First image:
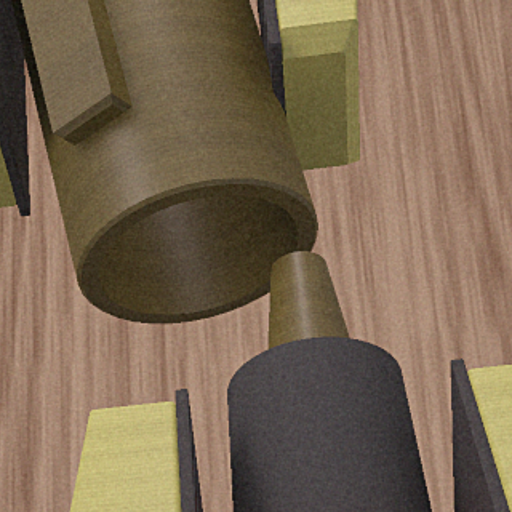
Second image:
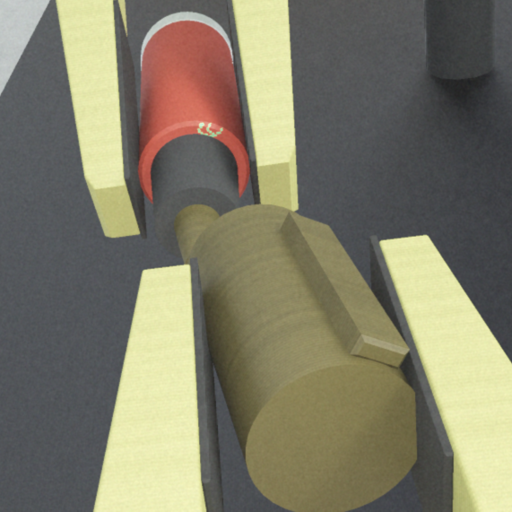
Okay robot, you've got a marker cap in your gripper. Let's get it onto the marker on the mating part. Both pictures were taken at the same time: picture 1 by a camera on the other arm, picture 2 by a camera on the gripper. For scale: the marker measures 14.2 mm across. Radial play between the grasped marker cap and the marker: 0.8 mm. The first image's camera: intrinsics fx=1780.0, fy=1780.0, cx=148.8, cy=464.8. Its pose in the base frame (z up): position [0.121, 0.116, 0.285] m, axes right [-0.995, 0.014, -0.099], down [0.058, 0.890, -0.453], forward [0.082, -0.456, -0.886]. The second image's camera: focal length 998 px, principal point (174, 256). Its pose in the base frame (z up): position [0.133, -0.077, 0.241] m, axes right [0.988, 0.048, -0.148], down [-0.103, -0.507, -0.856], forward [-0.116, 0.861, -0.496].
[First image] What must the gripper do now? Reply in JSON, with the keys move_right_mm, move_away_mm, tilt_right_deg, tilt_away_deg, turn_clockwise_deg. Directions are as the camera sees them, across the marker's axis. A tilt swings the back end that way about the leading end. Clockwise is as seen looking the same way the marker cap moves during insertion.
{"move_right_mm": 7.4, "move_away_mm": 0.1, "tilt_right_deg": 8, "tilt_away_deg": 5, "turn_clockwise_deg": 0}

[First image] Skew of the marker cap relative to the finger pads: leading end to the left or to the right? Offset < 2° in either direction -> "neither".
Right

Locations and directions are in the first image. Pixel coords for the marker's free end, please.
(298, 268)

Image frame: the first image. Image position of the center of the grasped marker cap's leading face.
(199, 257)

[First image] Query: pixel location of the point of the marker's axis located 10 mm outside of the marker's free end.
(285, 166)

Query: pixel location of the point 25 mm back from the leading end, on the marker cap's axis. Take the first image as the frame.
(131, 9)

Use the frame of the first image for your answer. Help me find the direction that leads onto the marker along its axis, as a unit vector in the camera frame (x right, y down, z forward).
[0.06, 0.86, -0.51]

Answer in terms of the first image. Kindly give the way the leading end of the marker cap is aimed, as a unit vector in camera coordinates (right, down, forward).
[0.21, 0.87, -0.44]

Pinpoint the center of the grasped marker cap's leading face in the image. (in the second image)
(254, 266)

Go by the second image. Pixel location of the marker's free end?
(200, 265)

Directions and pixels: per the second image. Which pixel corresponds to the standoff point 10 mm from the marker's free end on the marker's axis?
(203, 307)

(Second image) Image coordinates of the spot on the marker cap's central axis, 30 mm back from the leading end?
(313, 393)

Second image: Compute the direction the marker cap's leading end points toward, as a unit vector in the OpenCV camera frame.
[-0.14, -0.45, 0.88]

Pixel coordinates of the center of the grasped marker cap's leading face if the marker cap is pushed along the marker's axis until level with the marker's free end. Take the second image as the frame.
(253, 258)

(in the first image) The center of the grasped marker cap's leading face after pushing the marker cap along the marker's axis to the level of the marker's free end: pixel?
(201, 280)

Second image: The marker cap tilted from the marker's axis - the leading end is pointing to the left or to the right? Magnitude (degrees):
Left, 8°
